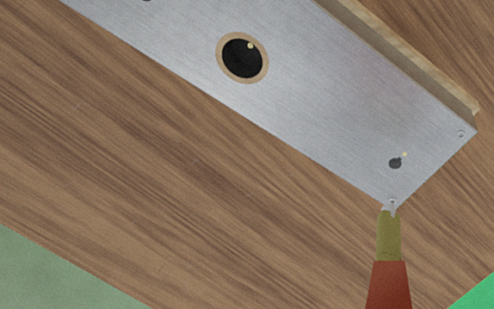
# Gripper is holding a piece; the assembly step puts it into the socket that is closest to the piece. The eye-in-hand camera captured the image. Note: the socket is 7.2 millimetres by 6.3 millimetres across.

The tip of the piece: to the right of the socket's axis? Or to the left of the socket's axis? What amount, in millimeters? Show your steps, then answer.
Tip at [388, 208], socket at [395, 163]
Gap along the axis ≈ 28.5 mm
Pushed straight in, it lands at [389, 170]
Its miss has a component of 5.8 px left
Scale that way ≈ 2.15 px/mm
Offset = 5.8 / 2.15 = 2.7 mm
Final answer: Left, 2.7 mm
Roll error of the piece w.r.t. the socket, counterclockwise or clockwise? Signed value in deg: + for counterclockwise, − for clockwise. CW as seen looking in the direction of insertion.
12
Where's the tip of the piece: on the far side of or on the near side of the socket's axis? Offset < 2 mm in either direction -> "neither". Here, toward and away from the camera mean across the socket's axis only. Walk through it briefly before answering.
Tip at [388, 208], socket at [395, 163]
Gap along the axis ≈ 28.5 mm
Pushed straight in, it lands at [389, 170]
Its miss has a component of 6.8 px to the far side
Scale that way ≈ 1.8 px/mm
Offset = 6.8 / 1.8 = 3.8 mm
Final answer: Far side
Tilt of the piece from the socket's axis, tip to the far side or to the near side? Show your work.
Tip at [388, 208]
20 mm back along its center line: [388, 243]
If it were straight, that would be at [388, 242]
The difference has a component of 1.4 px to the far side
At about 1.91 px/mm, that's 1.4 / 1.91 = 0.7 mm
Its rear end leans asin(0.7 / 20) = 2° that way, so its tip points to the near side
Final answer: Near side
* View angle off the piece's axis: 41 degrees
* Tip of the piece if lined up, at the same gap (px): [395, 201]
